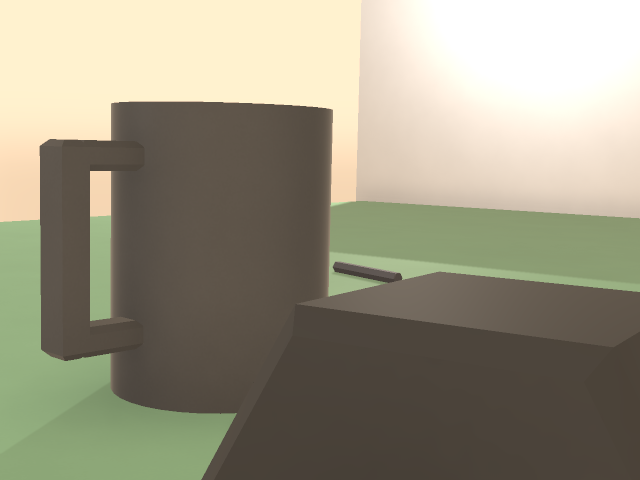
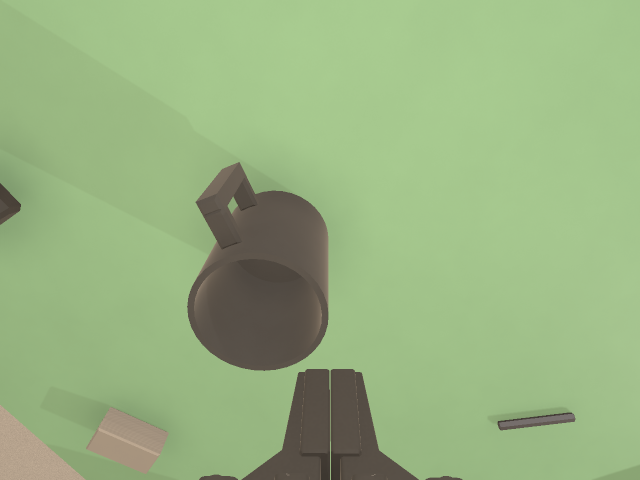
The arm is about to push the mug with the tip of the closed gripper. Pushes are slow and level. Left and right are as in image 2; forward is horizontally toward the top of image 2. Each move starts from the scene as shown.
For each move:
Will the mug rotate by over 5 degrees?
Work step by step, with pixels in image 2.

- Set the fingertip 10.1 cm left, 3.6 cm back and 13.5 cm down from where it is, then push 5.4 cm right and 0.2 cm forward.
Center of mass: (266, 258)
Path: (158, 274) to (249, 272)
The line of the push goes through the center of mass.
That leaves almost no lever to turn it.
Answer: No

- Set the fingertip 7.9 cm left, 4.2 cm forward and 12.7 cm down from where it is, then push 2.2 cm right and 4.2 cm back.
Center of mass: (266, 258)
Path: (171, 145) to (223, 223)
The line of the push goes through the center of mass.
That leaves almost no lever to turn it.
Answer: No
